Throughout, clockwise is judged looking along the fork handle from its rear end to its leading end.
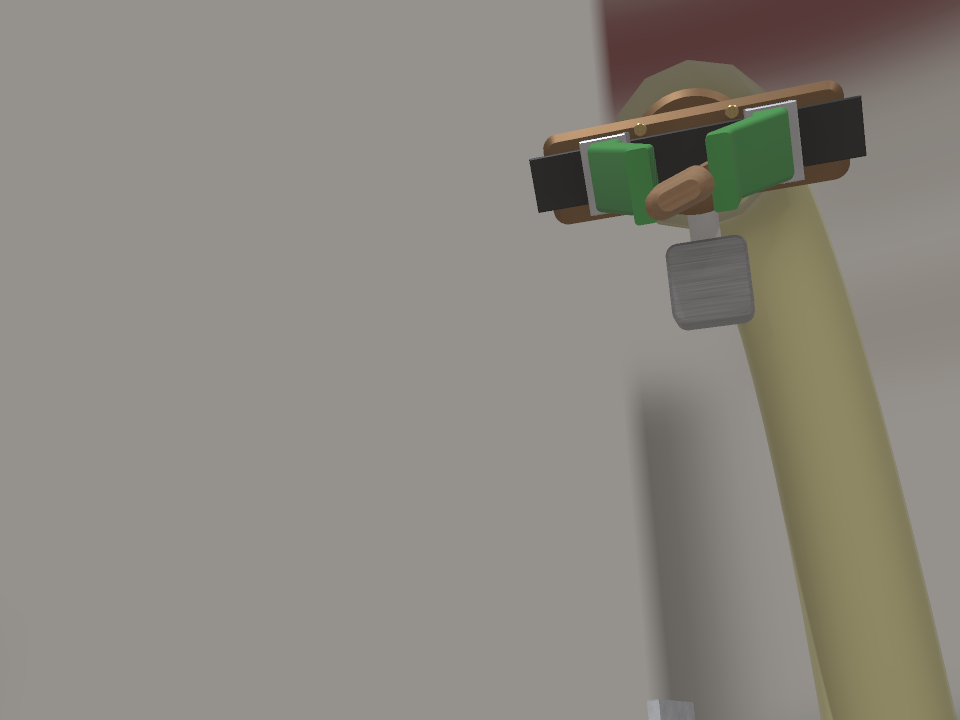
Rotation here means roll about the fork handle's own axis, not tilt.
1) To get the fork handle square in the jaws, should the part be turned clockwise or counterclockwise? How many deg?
19° counterclockwise

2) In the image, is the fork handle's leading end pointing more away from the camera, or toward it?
toward

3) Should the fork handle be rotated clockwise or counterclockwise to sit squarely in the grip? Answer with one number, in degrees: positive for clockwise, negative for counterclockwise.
-19
